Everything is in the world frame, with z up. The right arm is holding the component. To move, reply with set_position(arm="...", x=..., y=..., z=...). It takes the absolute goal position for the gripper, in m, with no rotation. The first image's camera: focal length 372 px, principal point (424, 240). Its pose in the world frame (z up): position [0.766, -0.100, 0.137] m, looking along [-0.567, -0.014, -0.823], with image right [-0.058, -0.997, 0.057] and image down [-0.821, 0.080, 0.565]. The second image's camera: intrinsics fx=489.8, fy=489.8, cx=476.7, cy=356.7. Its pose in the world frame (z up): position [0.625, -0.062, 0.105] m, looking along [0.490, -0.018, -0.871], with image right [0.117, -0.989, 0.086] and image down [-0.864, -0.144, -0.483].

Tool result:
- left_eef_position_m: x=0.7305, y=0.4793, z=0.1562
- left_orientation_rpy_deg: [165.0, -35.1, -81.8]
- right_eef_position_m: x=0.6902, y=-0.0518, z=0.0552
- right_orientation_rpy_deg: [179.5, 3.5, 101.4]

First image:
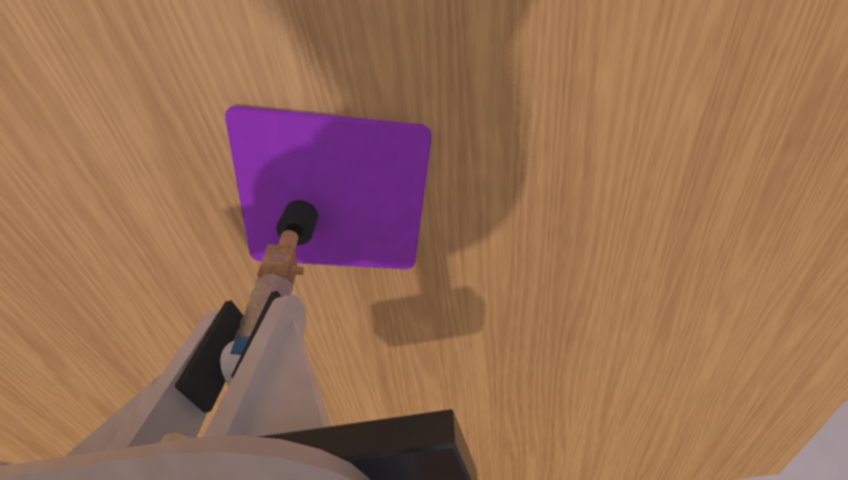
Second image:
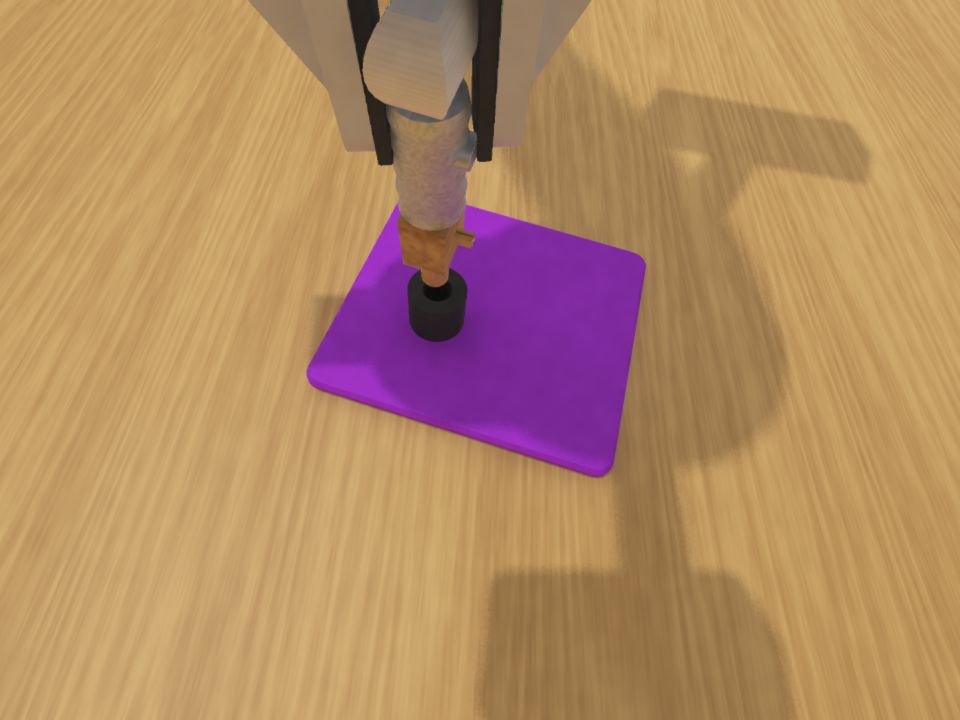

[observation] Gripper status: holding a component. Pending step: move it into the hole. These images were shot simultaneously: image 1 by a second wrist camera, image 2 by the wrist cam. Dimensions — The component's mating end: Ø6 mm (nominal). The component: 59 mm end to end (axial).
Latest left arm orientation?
[165.0, -35.1, -81.8]
